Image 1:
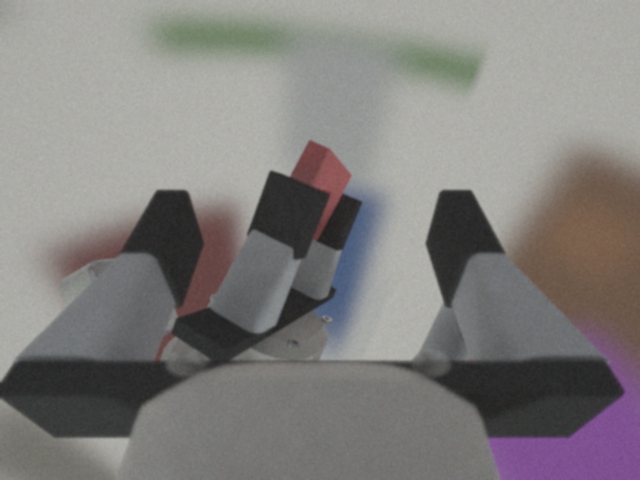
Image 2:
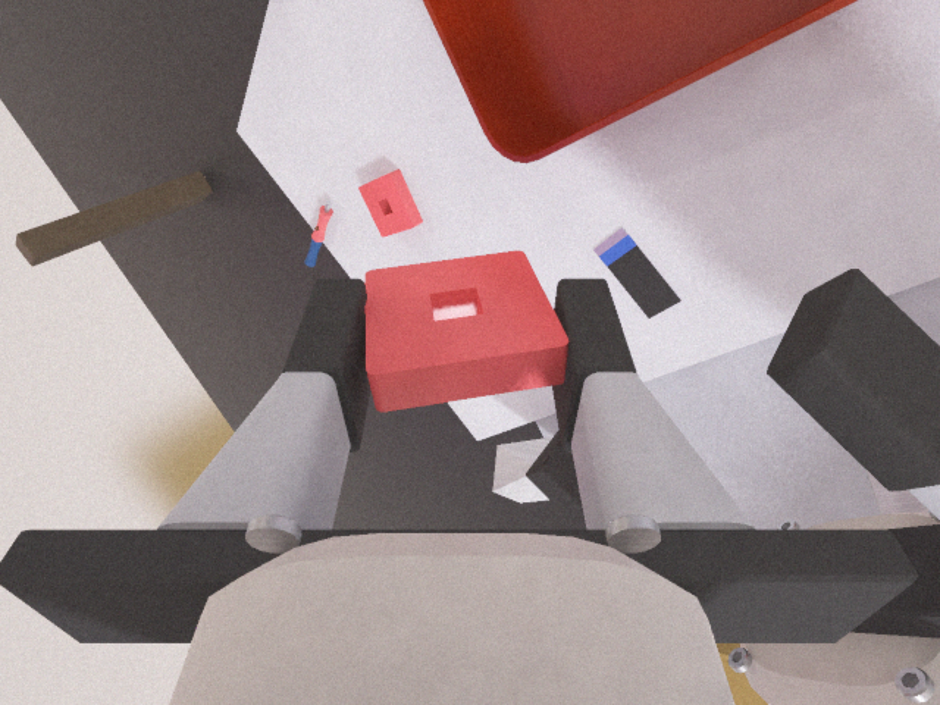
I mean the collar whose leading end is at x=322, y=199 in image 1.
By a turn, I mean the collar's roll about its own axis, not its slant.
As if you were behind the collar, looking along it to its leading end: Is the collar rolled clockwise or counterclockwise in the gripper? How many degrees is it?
9 degrees counterclockwise

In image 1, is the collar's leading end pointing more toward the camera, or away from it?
Toward

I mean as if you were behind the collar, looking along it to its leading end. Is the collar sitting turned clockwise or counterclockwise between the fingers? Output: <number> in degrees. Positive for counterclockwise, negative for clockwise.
+9

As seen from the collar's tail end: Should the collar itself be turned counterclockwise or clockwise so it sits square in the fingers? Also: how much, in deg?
9 degrees clockwise
